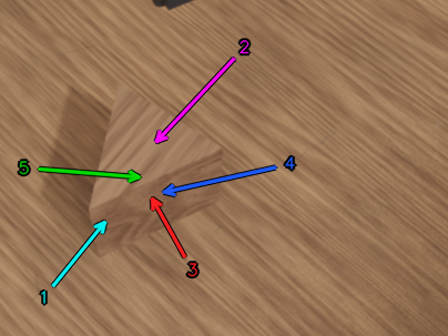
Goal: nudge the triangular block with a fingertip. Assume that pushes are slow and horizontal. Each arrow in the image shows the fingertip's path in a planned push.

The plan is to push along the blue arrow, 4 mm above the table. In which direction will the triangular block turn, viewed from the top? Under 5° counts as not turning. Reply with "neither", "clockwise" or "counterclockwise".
clockwise
